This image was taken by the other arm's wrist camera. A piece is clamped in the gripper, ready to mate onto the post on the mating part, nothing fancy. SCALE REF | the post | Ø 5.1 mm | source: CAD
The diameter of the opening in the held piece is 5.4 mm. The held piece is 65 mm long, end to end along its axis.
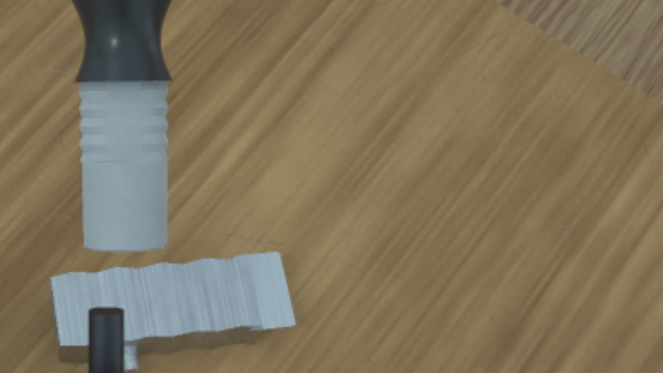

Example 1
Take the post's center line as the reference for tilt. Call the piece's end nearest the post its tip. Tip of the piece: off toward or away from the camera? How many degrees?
Toward, 2.7°

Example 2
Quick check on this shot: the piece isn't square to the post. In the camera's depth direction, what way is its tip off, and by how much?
Toward the camera, 2.7°

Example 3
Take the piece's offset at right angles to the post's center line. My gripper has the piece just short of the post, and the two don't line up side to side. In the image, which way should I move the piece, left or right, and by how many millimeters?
Left, 2.6 mm

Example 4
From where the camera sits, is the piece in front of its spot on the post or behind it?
in front

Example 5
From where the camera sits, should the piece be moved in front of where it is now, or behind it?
behind

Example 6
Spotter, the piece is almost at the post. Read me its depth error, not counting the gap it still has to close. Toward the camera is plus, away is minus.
+2.9 mm
